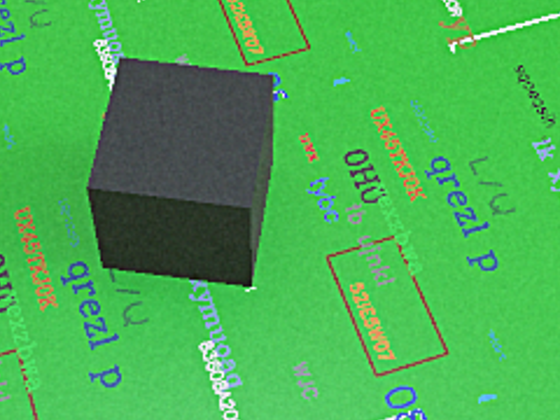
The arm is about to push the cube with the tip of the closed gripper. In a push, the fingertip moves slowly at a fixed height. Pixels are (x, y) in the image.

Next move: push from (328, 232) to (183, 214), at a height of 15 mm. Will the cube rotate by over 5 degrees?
Yes.
